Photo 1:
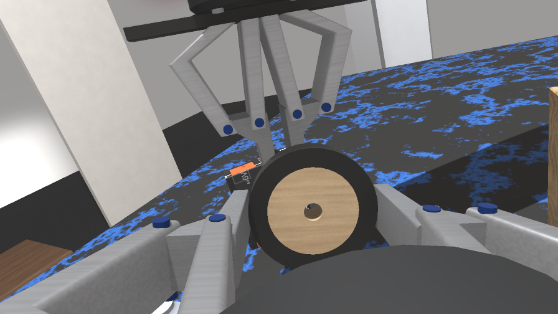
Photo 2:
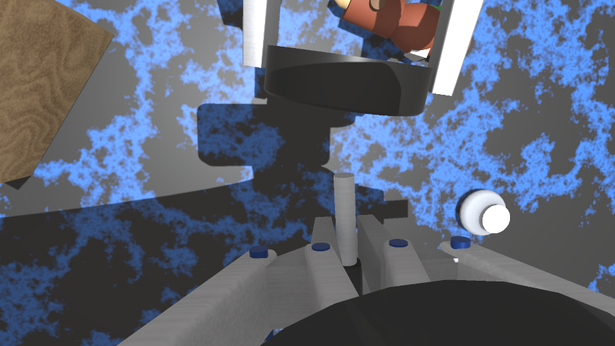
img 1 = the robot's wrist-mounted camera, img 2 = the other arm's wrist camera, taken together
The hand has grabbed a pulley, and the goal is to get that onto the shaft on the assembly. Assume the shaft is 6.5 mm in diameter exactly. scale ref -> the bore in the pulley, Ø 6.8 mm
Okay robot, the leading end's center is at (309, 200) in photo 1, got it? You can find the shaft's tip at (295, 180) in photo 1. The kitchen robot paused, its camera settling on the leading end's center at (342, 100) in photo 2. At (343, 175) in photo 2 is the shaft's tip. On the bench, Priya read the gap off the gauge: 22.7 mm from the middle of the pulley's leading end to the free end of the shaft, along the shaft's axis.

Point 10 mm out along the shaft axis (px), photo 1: (301, 186)
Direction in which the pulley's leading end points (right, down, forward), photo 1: [-0.01, -0.19, 0.98]
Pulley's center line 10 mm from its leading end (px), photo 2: (347, 66)
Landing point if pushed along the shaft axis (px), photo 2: (344, 173)
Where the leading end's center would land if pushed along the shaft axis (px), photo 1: (295, 184)
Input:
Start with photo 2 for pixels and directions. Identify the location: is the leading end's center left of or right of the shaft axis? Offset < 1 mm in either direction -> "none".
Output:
none
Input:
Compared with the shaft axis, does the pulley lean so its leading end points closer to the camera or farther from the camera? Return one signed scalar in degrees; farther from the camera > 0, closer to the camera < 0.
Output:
3
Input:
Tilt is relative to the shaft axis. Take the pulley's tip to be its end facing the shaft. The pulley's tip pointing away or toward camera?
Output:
away
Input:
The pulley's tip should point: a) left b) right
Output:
b
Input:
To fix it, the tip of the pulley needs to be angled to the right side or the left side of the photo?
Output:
It needs to be angled to the right side.
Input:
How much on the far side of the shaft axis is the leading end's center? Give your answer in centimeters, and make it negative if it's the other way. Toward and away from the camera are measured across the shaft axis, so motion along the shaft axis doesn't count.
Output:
0.20
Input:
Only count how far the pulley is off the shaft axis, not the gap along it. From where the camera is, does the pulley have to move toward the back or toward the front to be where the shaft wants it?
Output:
front
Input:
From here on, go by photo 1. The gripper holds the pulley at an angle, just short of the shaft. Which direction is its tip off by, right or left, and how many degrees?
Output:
Right, 12 degrees
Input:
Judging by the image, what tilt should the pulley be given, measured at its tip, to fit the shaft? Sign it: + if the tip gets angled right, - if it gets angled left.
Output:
-12°
